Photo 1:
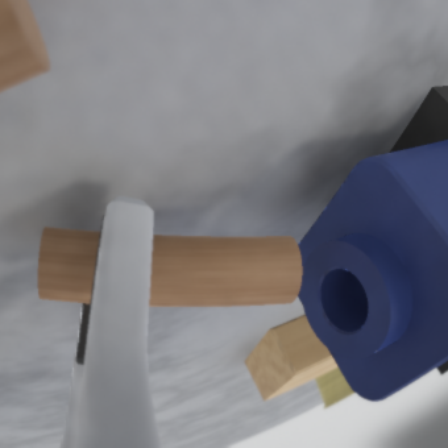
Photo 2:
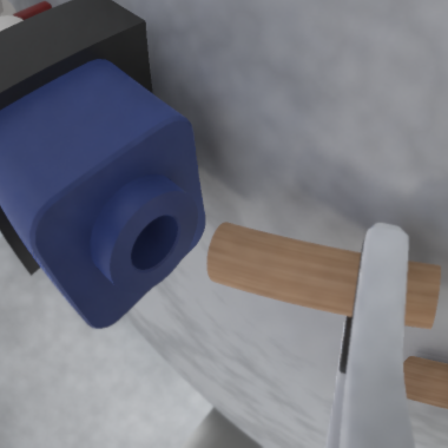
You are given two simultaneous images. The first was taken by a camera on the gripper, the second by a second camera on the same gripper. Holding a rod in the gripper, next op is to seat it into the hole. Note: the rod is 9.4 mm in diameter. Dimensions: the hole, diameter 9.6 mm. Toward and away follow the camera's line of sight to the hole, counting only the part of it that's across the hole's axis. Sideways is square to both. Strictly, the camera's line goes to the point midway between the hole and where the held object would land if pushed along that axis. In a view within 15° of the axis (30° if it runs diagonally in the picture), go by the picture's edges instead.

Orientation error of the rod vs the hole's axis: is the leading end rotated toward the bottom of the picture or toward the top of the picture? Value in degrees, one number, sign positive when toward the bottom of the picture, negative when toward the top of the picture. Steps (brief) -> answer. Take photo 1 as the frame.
Leading end at (288, 269)
30 mm back along its center line: (56, 264)
If it were straight, that would be at (62, 319)
The difference has a component of 61.8 px toward the top of the picture
At about 8.34 px/mm, that's 61.8 / 8.34 = 7.4 mm
Its rear end leans asin(7.4 / 30) = 14° that way, so its leading end points toward the bottom of the picture
=> 14

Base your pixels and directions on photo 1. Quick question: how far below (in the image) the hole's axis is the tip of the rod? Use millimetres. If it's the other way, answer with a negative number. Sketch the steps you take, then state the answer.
Leading end at (288, 269), hole at (341, 301)
Gap along the axis ≈ 7.0 mm
Pushed straight in, it lands at (326, 257)
Its miss has a component of 46.3 px toward the top of the picture
Scale that way ≈ 6.82 px/mm
Offset = 46.3 / 6.82 = 6.8 mm
=> -6.8

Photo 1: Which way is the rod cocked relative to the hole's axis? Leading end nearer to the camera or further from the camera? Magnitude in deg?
nearer, 13°
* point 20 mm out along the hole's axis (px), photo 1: (217, 345)
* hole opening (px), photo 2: (156, 244)
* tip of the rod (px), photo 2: (220, 252)
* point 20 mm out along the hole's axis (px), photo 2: (265, 327)
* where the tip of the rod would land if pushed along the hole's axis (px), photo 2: (188, 227)

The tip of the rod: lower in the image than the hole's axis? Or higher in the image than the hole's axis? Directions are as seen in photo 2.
higher
